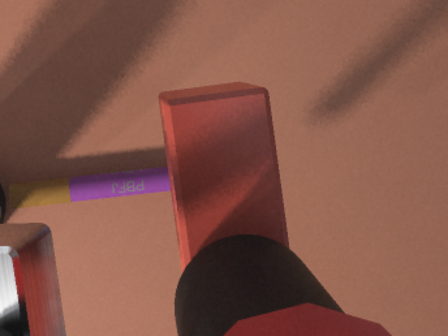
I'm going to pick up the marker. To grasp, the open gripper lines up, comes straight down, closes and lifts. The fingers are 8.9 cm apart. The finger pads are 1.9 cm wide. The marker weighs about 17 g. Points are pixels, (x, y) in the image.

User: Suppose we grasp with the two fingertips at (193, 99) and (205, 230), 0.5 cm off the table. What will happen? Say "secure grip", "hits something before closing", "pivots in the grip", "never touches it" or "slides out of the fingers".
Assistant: secure grip
